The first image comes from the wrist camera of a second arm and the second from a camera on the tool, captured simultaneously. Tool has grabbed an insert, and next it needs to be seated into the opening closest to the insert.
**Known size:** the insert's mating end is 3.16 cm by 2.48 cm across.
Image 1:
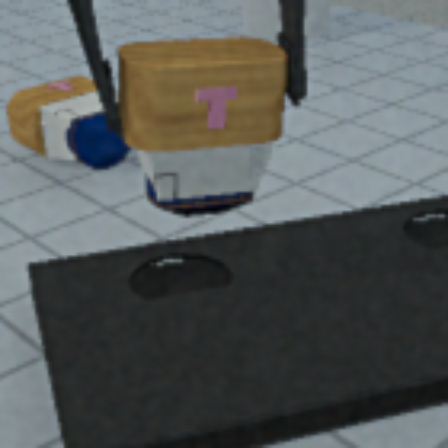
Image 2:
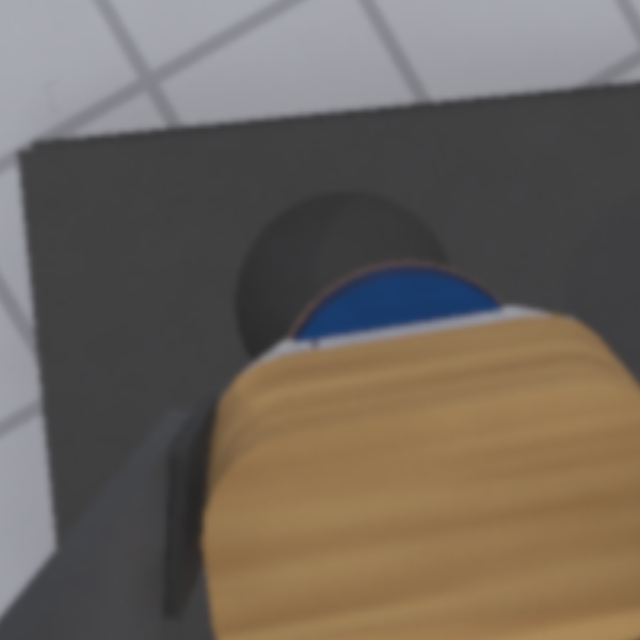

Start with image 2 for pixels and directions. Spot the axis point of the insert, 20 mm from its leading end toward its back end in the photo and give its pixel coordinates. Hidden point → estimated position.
(418, 432)

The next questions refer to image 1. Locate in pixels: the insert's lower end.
(200, 209)

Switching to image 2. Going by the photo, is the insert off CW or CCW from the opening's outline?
It's off 1.5° CCW.

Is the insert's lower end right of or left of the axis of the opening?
Right

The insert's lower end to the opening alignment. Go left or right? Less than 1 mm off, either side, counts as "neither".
Left

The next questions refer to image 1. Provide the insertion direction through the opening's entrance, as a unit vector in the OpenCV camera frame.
[0.02, 0.87, 0.49]

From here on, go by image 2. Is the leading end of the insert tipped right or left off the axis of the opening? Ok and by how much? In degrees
3.5° left

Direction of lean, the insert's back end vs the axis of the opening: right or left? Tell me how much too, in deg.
3.5° right

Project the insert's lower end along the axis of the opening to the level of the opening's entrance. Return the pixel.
(392, 319)

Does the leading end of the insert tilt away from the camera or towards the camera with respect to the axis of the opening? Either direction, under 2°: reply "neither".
neither

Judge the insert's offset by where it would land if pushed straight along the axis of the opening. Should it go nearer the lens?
Yes

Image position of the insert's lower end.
(399, 373)

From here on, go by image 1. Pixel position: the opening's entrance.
(180, 278)

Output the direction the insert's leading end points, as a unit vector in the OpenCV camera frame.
[-0.05, 0.87, 0.49]

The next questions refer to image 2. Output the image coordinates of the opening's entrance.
(346, 300)

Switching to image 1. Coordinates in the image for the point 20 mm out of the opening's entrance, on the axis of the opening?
(176, 220)

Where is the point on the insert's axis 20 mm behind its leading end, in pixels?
(201, 146)

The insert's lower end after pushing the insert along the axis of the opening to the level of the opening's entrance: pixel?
(203, 280)

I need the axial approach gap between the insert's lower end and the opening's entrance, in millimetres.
24.3
